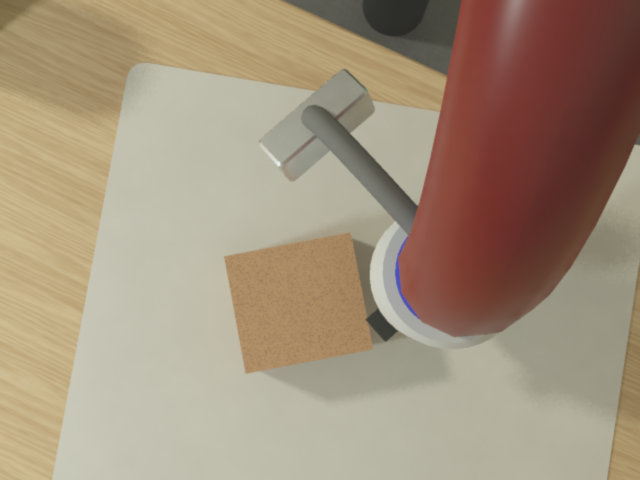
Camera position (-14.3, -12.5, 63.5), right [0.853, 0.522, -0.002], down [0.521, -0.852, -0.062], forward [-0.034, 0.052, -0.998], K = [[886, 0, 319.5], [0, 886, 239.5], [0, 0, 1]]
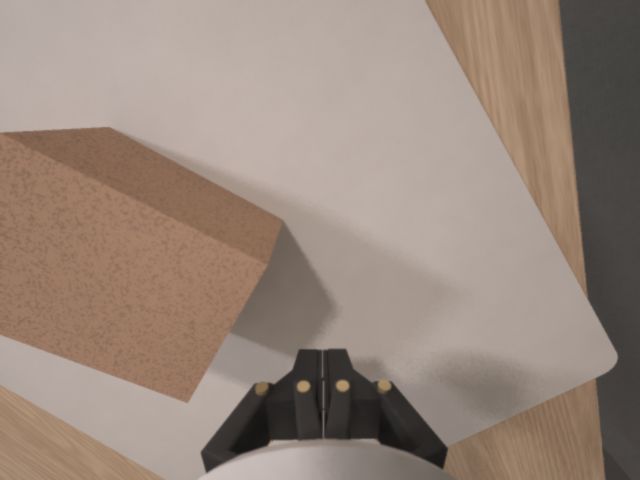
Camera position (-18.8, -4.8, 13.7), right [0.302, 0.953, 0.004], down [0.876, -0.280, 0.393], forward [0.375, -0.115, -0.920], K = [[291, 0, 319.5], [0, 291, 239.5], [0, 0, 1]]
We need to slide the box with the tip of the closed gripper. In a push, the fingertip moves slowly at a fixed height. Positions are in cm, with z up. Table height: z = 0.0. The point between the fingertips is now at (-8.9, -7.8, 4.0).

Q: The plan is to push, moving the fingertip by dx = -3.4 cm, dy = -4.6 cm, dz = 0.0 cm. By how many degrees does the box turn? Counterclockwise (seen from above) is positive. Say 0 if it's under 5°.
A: -12

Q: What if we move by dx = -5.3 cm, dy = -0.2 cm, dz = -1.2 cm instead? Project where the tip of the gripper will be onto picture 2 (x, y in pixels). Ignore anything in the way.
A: (278, 254)

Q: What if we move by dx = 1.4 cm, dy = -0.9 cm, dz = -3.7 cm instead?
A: (314, 337)

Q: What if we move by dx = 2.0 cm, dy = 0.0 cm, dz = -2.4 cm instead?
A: (332, 357)

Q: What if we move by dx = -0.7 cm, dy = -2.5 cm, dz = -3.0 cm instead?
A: (274, 323)

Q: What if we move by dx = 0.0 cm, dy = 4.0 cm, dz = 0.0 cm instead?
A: (412, 345)

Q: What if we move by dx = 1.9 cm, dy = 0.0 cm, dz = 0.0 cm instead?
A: (334, 396)
